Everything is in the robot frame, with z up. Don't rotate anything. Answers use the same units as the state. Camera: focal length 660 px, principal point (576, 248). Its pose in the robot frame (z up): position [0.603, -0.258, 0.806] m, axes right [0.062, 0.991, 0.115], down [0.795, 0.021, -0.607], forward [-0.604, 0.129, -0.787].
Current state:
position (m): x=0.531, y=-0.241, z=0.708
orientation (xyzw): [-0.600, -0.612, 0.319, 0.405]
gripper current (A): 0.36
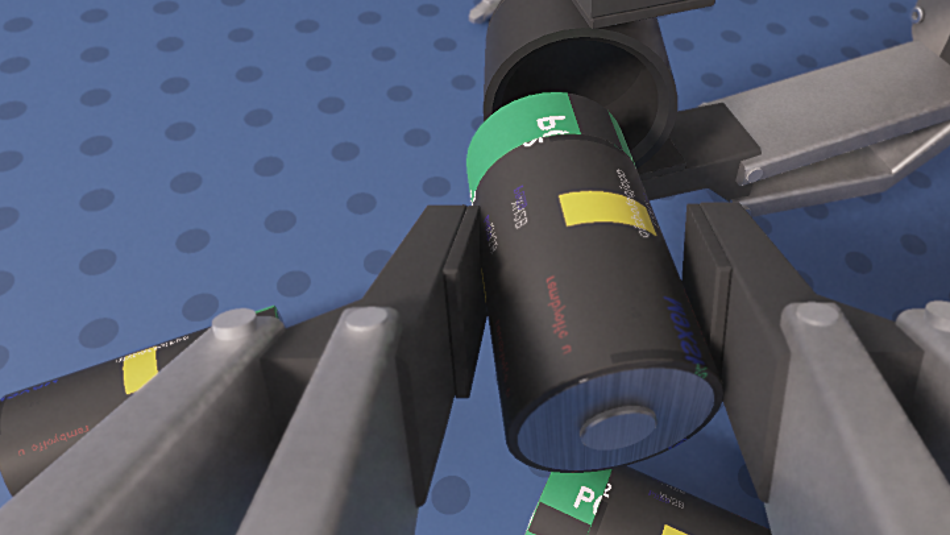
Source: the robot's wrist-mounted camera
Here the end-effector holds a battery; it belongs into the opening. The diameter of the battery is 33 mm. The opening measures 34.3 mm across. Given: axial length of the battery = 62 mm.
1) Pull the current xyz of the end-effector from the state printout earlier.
x=0.531, y=-0.241, z=0.708

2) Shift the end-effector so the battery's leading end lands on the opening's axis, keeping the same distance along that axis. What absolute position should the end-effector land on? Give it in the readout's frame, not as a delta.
x=0.531, y=-0.233, z=0.711
